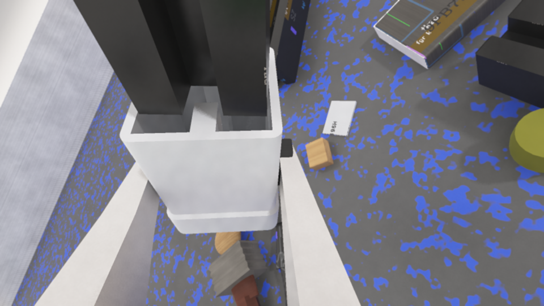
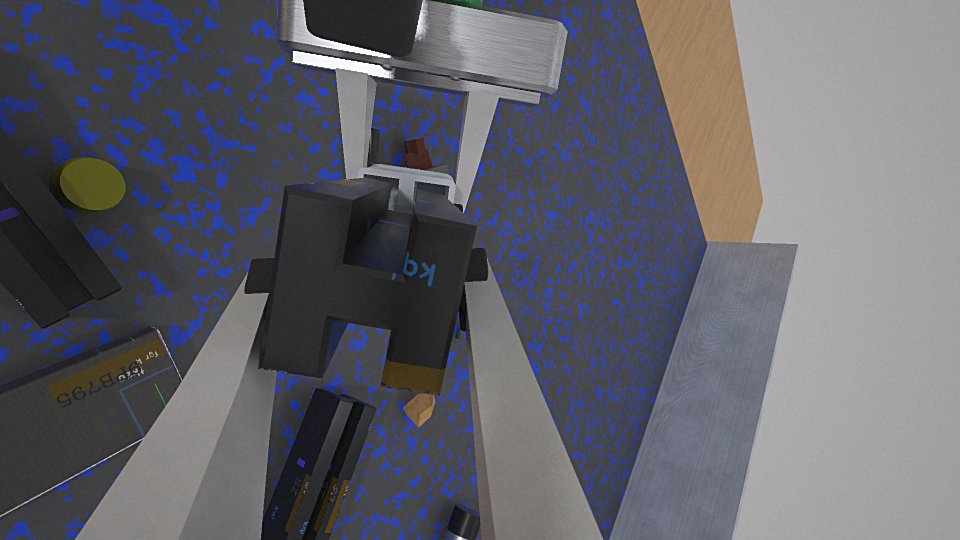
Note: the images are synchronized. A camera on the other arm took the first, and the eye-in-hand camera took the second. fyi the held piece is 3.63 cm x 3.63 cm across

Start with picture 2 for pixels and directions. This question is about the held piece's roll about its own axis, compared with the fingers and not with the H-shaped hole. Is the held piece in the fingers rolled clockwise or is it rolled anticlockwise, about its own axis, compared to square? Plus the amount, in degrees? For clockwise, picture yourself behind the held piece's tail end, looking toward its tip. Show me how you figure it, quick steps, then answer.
Across its tip, its midline runs from (361,216) to (432,230)
Square in the fingers, that would run from (361,225) to (433,222)
So it's rolled about 14° clockwise
=> Clockwise, 14°

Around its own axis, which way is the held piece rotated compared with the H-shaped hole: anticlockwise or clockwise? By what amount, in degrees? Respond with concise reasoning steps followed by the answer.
Across its tip, its midline runs from (361,216) to (432,230)
Matched to the H-shaped hole, that would run from (361,219) to (433,228)
So it's rolled about 4° clockwise
=> Clockwise, 4°

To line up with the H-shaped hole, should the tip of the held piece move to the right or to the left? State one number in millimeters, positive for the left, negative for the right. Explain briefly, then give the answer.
Tip at (397,223), H-shaped hole at (402,222)
Gap along the axis ≈ 3.2 mm
Pushed straight in, it lands at (398,222)
Its miss has a component of 4.3 px to the left
Scale that way ≈ 2.09 px/mm
Offset = 4.3 / 2.09 = 2.1 mm
=> -2.1

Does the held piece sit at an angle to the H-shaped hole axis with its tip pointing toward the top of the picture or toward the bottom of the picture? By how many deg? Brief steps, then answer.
Tip at (397,223)
50 mm back along its center line: (391,238)
If it were straight, that would be at (388,240)
The difference has a component of 2.4 px toward the top of the picture
At about 2.65 px/mm, that's 2.4 / 2.65 = 0.9 mm
Its tail end leans asin(0.9 / 50) = 1° that way, so its tip points toward the bottom of the picture
=> Down, 1°

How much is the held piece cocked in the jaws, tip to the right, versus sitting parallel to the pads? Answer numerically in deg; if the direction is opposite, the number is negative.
-2

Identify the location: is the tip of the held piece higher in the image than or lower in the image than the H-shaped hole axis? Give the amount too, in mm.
Lower, 0.3 mm

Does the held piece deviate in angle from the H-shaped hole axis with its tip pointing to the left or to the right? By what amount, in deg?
Left, 2°

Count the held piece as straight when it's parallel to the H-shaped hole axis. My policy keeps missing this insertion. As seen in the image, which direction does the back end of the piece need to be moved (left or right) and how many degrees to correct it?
Left, 2 degrees

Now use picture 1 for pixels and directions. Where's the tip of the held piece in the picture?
(213,76)

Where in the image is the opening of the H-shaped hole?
(208,86)

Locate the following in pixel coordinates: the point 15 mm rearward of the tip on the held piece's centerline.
(203,33)

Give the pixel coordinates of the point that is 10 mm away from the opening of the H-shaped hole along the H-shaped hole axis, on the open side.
(202,59)

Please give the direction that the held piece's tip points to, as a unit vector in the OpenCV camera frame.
[-0.01, 0.58, 0.82]

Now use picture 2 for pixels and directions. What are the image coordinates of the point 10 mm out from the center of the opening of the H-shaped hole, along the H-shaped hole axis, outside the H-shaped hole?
(401,224)

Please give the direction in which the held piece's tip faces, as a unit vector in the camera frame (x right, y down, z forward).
[-0.13, -0.20, 0.97]

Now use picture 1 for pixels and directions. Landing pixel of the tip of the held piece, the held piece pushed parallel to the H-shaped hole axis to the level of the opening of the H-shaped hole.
(214,84)
